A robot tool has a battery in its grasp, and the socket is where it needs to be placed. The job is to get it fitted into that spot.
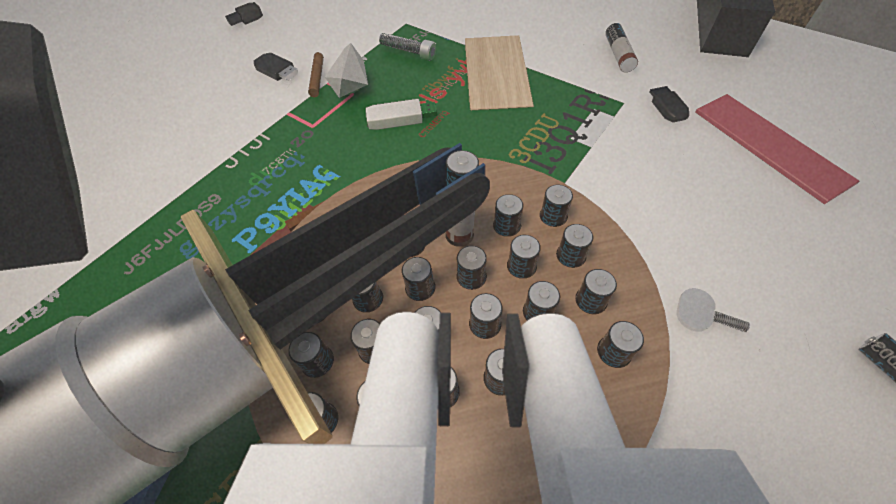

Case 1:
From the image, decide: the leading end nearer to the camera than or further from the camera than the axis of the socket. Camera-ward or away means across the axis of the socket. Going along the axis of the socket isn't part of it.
Nearer

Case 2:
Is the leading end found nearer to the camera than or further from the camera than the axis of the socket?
Nearer

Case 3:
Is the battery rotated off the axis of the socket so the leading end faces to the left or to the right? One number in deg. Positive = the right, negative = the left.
-3

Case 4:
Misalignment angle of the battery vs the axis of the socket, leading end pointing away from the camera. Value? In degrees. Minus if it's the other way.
-1

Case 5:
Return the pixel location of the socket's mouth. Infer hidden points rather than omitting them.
(459, 234)

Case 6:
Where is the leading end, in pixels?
(459, 231)

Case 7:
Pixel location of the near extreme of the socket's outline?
(460, 246)

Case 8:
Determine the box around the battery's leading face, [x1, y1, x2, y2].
[445, 221, 473, 242]

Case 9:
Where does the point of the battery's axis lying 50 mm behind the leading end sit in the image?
(462, 161)

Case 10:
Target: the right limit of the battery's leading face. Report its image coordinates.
(473, 231)

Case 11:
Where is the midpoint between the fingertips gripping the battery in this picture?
(473, 171)

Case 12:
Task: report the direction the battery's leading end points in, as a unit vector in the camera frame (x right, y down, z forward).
[0.00, 0.56, 0.83]

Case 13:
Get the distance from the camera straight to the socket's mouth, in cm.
23.4 cm

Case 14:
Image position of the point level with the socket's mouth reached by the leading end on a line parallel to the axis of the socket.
(459, 240)
